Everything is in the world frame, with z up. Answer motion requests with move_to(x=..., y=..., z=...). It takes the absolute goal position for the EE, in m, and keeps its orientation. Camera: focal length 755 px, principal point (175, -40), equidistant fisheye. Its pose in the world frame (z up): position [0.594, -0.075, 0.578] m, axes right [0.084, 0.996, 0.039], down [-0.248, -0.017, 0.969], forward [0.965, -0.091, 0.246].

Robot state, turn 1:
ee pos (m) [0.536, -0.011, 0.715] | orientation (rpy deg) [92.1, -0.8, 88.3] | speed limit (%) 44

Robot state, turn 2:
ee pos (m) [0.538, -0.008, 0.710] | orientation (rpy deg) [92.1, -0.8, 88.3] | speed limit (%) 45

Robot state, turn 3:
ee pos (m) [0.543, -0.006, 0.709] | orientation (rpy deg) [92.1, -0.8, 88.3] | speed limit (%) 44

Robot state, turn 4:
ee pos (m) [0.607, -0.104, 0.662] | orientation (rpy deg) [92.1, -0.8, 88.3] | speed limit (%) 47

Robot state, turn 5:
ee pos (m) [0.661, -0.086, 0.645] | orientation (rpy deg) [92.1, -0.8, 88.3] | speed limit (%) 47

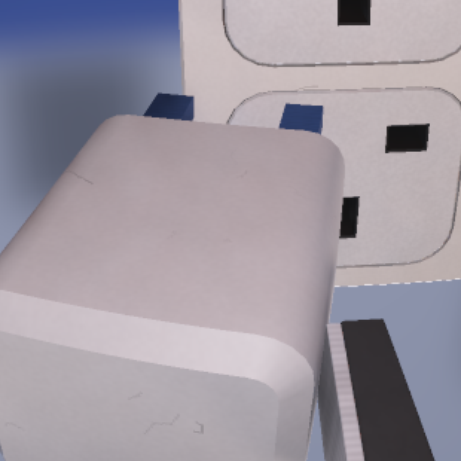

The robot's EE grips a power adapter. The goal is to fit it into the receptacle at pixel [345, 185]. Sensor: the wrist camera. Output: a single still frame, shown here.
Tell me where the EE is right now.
[0.661, -0.086, 0.645]
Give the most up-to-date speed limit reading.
47%
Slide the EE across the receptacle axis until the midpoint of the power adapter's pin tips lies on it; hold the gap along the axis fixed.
move_to(x=0.661, y=-0.066, z=0.654)
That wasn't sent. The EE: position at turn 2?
[0.538, -0.008, 0.710]
